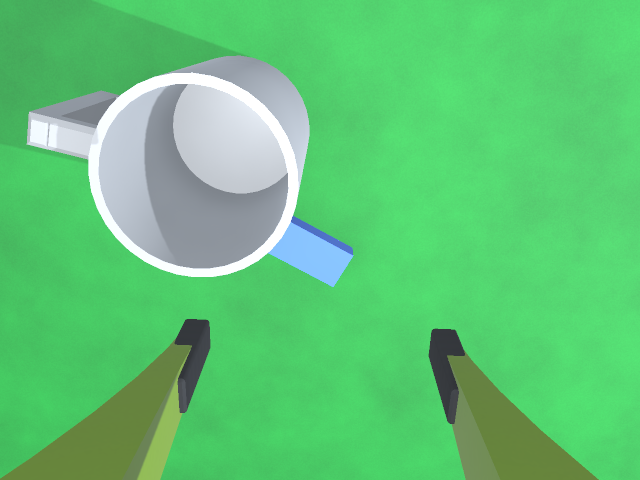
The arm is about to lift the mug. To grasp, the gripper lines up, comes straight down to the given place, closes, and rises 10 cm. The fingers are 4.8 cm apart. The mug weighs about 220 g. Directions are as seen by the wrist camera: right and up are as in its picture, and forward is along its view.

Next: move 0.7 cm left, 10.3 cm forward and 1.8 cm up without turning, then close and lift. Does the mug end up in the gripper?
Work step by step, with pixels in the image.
Open fingertips: [241, 246] and [361, 250]
Their height above the table: 7.9 cm
Way in: a finger hits the mug at [218, 266].
Answer: No.
